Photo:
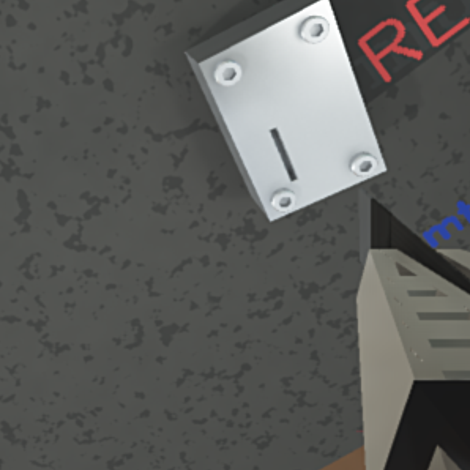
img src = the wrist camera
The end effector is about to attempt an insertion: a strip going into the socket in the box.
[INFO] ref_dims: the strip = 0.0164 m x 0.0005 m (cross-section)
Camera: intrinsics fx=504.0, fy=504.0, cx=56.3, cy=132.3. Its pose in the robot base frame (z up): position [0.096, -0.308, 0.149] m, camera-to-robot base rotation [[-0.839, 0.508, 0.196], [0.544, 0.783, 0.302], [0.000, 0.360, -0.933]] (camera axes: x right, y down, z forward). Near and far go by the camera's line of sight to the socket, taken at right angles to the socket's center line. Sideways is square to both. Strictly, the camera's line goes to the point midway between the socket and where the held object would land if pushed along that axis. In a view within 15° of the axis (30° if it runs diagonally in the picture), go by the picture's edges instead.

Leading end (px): [360, 225]
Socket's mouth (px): [284, 155]
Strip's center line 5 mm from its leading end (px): [375, 239]
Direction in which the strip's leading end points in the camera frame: [0.03, -0.35, 0.94]
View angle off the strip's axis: 41°
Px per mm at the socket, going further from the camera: 3.2
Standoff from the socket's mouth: 42.5 mm
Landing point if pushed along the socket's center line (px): [272, 142]
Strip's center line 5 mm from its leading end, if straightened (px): [376, 239]

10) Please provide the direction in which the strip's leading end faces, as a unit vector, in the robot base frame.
[-0.02, 0.02, -1.00]

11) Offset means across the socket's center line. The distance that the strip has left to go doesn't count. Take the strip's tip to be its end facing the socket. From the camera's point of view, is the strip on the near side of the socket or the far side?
The near side.

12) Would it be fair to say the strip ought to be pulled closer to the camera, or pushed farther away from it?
pushed

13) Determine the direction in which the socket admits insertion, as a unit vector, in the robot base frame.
[0.00, 0.00, -1.00]

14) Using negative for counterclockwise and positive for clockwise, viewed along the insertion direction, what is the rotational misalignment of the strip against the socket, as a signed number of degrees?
+16°

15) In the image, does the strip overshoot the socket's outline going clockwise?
Yes.

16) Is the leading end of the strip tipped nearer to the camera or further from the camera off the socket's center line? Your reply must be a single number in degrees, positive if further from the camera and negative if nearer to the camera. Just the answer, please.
1

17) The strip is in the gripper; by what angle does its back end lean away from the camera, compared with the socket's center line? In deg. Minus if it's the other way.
-1

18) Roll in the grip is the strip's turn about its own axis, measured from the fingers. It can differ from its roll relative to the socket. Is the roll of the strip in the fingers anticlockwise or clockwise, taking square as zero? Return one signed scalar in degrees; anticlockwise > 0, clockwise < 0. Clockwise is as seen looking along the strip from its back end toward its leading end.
12

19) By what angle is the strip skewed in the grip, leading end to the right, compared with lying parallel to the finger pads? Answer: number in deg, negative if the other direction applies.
1
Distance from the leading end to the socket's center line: 5.5 mm
